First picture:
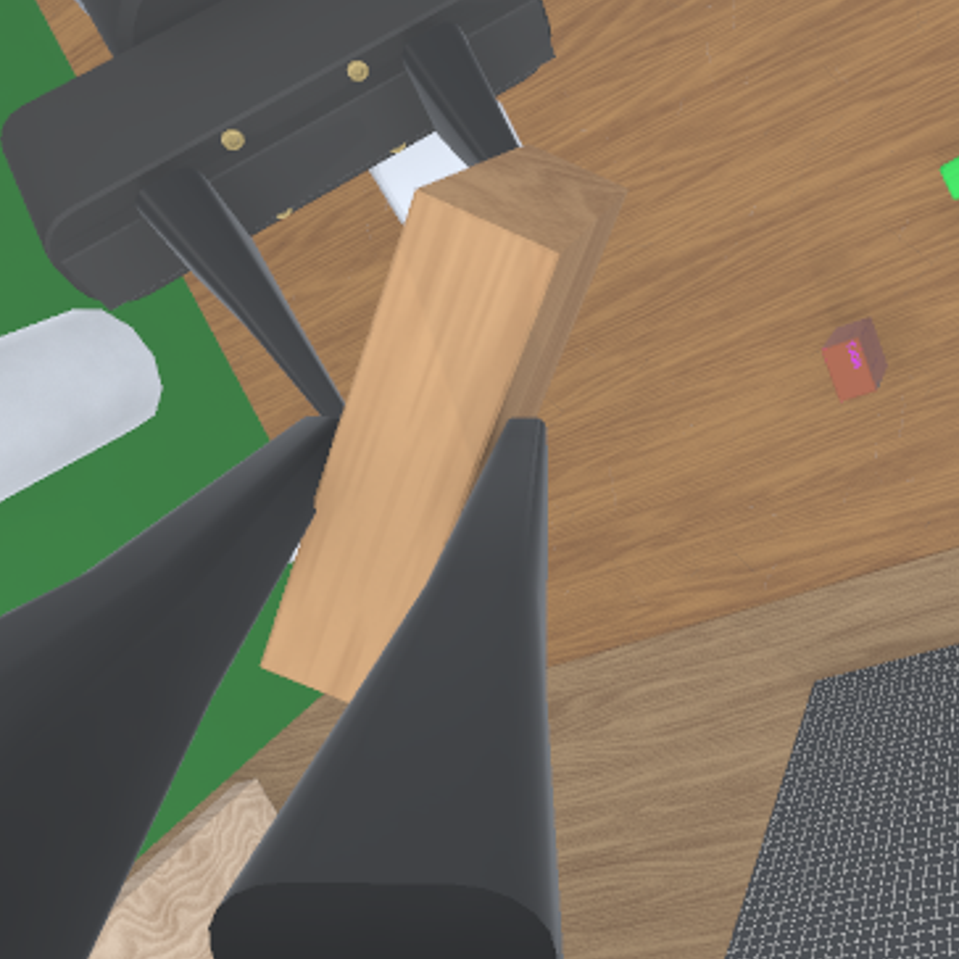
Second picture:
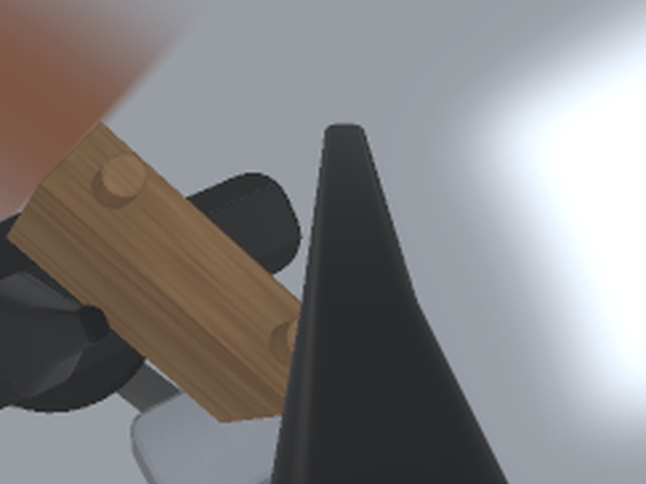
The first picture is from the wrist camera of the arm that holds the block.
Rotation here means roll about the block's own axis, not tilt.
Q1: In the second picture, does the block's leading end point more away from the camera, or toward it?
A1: toward
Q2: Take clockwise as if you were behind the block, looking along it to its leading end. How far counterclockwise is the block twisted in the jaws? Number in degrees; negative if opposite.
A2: -23.5
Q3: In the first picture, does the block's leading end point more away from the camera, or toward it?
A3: away
